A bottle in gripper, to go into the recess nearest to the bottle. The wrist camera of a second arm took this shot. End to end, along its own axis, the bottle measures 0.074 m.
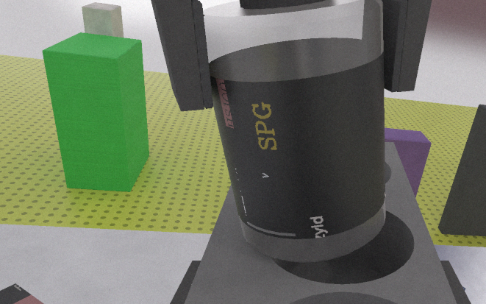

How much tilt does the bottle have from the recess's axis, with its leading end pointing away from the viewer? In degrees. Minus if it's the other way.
1
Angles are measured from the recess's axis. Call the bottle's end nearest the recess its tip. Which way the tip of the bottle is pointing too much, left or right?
It points too much to the right.
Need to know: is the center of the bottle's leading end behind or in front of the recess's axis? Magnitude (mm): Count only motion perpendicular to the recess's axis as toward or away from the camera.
behind, 5 mm
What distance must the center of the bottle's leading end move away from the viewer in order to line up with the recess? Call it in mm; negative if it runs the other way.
-5
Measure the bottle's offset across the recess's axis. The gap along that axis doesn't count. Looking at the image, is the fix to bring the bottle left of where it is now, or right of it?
The fix is to bring it right.
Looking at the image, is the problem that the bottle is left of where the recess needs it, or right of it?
It's left of it.
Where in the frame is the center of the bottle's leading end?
(314, 221)
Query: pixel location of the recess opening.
(338, 236)
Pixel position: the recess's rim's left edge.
(265, 235)
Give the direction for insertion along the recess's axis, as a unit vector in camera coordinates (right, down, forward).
[0.00, 0.85, 0.52]
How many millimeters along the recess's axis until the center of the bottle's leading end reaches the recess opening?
2 mm
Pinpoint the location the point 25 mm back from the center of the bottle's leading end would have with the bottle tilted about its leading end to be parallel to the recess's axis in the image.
(313, 145)
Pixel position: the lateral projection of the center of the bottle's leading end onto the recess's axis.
(339, 230)
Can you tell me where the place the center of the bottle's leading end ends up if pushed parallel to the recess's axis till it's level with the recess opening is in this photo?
(314, 227)
